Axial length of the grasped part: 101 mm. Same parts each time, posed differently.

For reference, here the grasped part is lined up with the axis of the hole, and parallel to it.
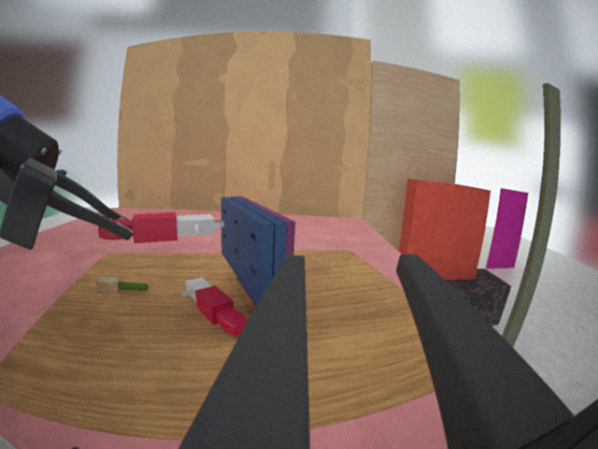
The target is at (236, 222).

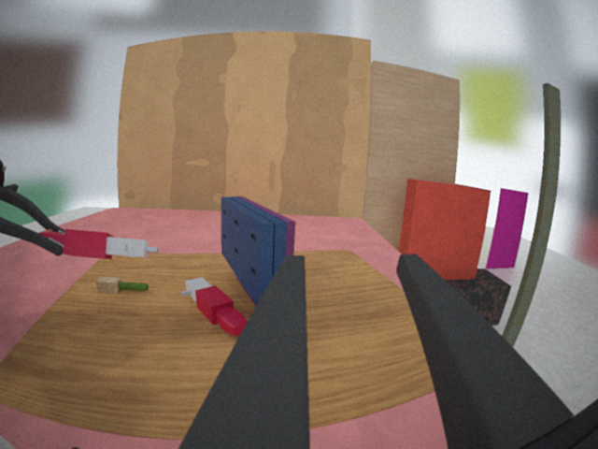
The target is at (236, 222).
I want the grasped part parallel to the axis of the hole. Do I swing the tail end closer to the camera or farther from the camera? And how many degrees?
Closer, 3°

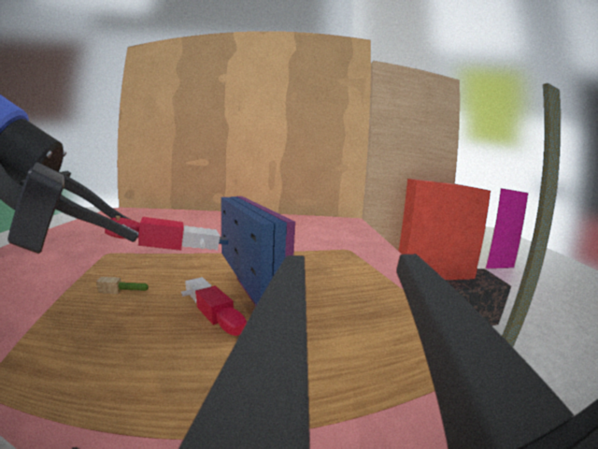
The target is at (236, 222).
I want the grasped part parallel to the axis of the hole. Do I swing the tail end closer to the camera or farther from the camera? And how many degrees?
Farther, 2°

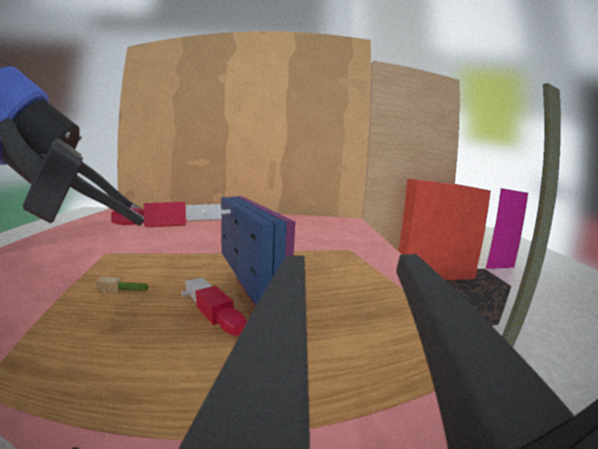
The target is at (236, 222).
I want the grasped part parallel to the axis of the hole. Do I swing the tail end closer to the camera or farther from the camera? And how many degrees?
Closer, 2°

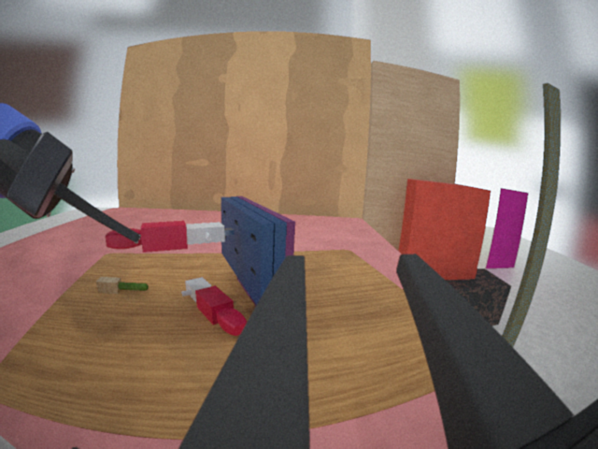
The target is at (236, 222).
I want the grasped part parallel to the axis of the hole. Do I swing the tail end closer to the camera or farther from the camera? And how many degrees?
Farther, 1°

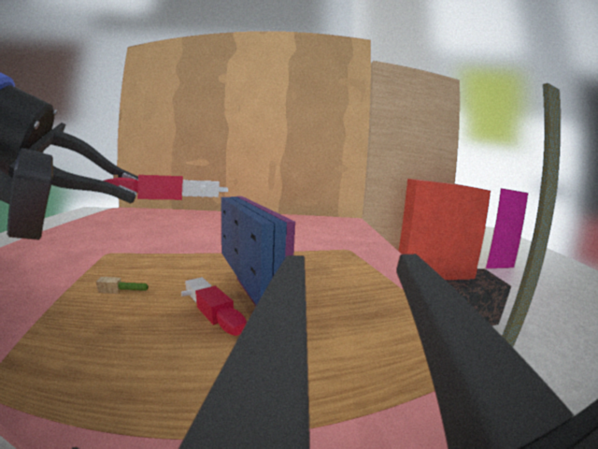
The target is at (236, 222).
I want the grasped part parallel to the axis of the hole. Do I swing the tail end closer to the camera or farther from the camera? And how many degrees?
Farther, 4°

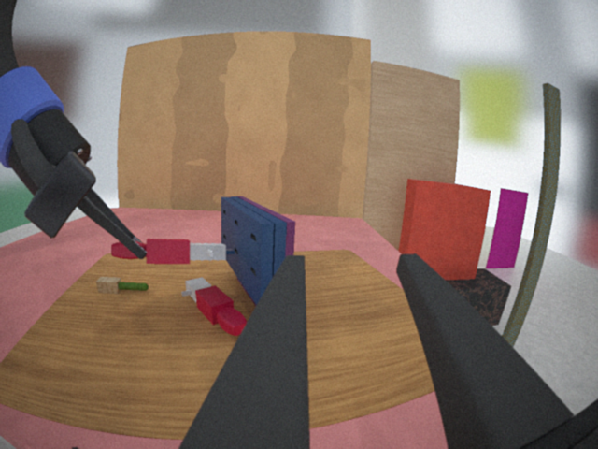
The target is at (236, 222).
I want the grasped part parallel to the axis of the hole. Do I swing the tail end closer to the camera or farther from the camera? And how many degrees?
Farther, 3°

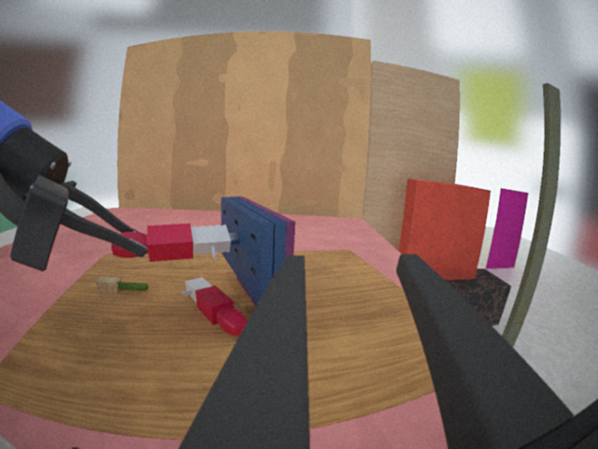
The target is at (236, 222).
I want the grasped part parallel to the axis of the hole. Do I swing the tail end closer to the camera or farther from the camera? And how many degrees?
0°
